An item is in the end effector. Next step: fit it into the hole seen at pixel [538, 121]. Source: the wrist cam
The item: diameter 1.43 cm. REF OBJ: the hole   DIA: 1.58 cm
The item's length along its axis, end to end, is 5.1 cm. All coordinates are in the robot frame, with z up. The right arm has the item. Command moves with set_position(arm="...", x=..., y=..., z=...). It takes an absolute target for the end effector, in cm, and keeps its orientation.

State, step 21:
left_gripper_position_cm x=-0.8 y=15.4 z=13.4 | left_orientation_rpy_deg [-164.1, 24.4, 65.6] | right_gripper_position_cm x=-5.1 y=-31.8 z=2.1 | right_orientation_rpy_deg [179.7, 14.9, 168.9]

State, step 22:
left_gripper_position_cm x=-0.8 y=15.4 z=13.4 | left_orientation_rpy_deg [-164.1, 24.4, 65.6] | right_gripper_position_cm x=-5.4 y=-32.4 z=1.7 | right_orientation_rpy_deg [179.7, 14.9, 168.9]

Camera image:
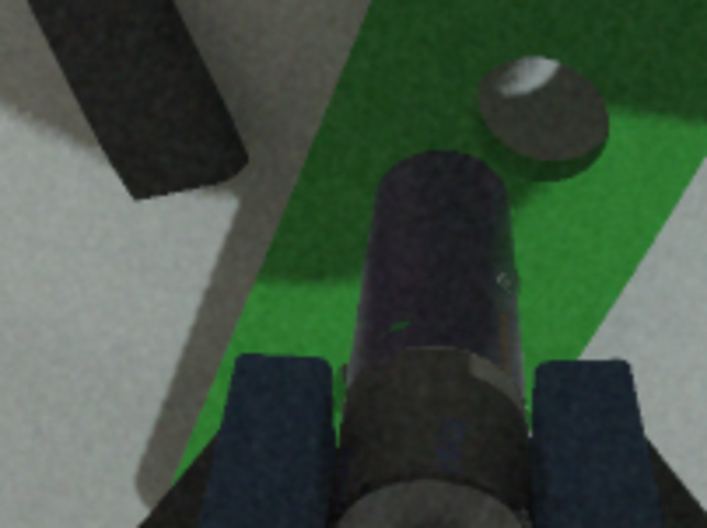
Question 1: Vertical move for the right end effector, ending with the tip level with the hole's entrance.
set_position(arm="right", x=-5.4, y=-32.4, z=0.5)

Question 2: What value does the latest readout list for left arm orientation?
[-164.1, 24.4, 65.6]
